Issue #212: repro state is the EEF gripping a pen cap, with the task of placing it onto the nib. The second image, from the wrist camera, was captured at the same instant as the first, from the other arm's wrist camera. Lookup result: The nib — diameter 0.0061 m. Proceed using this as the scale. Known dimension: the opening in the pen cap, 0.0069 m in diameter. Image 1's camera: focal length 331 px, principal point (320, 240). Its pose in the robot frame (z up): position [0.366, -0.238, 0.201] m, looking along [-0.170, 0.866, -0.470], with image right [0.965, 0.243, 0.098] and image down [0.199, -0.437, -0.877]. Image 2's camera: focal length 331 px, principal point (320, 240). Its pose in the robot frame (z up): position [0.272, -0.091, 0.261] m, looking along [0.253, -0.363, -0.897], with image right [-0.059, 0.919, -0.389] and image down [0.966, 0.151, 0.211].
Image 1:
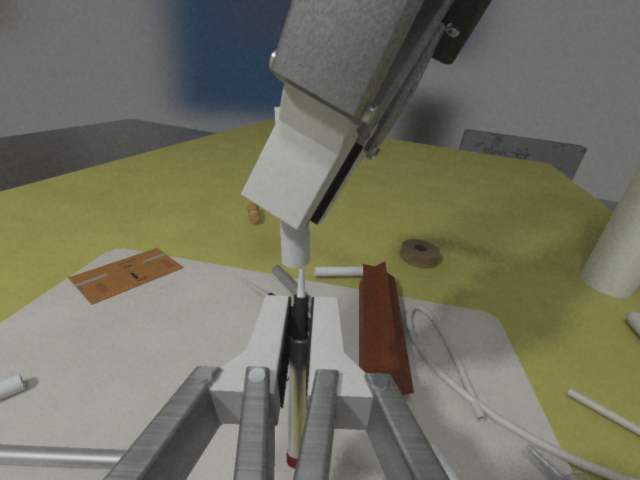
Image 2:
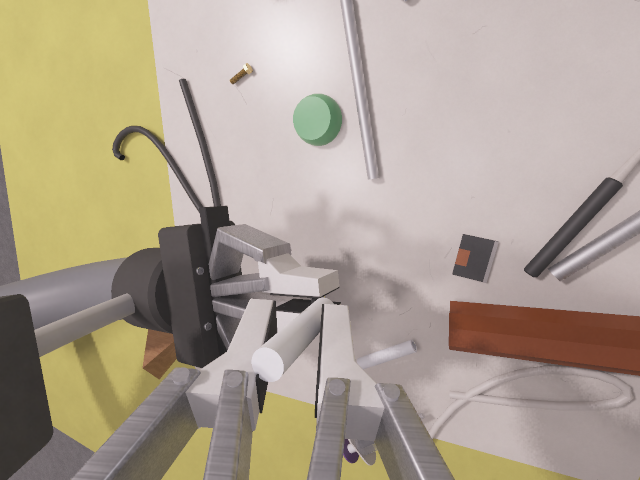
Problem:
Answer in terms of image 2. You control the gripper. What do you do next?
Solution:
Swing the pen cap's rear end 17 degrees to the right and 2 degrees nearer to the camera, pivoting on its leading end. Shift the pen cap 4 mm to the left and 3 mm further from the camera. Then slide it straight on.
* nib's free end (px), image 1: (301, 268)
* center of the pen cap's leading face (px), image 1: (296, 261)
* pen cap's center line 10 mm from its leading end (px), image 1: (295, 237)
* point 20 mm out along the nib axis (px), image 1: (303, 212)
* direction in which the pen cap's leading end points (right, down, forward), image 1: [0.00, 0.92, 0.40]
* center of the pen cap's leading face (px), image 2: (324, 308)
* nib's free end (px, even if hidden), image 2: (315, 314)
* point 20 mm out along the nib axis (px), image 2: (313, 330)
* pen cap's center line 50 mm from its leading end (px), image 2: (272, 360)
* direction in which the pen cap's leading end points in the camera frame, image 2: [0.32, -0.11, 0.94]
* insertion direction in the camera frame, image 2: [0.03, -0.10, 0.99]
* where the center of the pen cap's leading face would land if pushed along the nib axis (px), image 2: (324, 307)
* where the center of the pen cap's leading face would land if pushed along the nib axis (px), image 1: (296, 266)
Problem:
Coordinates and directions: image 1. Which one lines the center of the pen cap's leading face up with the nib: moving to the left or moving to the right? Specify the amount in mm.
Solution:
right, 2 mm
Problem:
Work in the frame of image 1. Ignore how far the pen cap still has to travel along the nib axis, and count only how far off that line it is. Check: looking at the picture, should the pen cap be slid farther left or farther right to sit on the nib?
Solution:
Farther right
